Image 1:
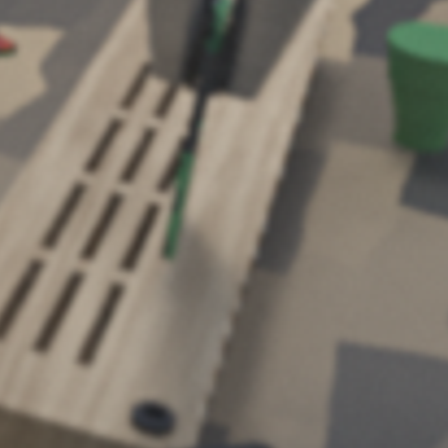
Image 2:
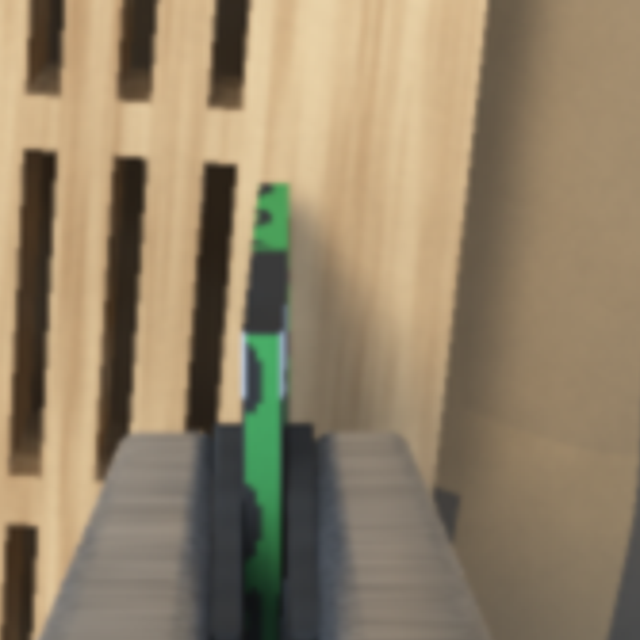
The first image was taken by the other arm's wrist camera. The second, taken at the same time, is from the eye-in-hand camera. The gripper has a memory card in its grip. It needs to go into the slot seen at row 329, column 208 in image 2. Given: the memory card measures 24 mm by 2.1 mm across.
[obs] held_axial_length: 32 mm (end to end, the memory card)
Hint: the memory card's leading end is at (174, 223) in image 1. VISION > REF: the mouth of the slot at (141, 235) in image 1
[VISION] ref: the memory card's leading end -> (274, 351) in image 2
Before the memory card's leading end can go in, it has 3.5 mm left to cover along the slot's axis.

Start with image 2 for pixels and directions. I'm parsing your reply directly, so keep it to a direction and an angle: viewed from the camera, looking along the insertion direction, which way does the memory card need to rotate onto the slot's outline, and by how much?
clockwise 4°
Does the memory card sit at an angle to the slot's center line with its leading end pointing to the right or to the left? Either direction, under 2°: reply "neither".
neither
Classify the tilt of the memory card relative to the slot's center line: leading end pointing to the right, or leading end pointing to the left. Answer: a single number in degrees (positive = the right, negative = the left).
1
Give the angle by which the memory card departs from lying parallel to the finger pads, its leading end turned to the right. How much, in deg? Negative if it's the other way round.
1
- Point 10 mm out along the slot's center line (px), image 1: (154, 177)
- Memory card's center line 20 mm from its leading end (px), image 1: (201, 101)
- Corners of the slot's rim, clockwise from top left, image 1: (149, 200), (163, 204), (133, 273), (117, 268)
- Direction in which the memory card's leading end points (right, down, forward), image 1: [-0.15, 0.80, 0.59]
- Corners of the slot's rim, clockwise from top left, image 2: (203, 161), (238, 164), (213, 489), (179, 487)
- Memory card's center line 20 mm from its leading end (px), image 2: (267, 462)
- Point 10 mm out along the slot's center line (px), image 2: (203, 378)
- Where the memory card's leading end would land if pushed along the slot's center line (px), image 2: (273, 334)
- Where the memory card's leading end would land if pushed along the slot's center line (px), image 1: (170, 243)
